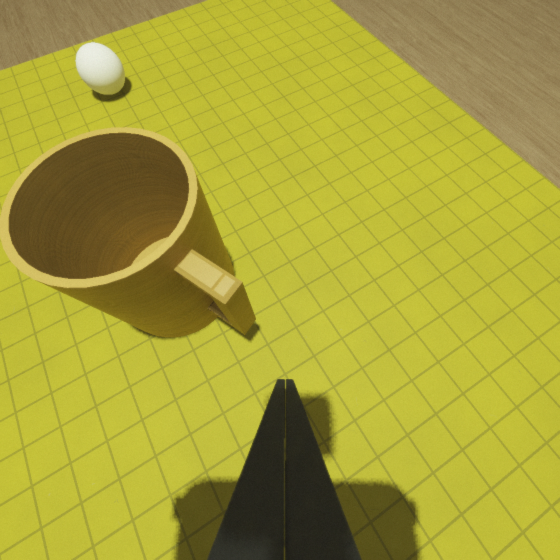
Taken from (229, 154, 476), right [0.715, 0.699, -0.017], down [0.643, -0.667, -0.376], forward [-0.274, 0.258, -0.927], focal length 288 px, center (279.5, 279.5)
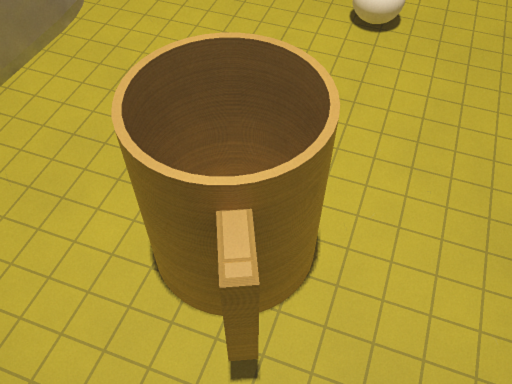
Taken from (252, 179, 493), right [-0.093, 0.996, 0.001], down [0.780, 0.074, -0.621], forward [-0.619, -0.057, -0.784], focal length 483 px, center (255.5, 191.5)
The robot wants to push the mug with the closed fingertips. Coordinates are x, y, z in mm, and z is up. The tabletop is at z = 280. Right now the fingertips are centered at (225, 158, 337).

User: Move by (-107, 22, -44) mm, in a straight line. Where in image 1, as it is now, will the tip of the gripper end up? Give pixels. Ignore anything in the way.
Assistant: (199, 252)

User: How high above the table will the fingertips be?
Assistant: 13 mm

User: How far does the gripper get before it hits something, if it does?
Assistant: About 39 mm
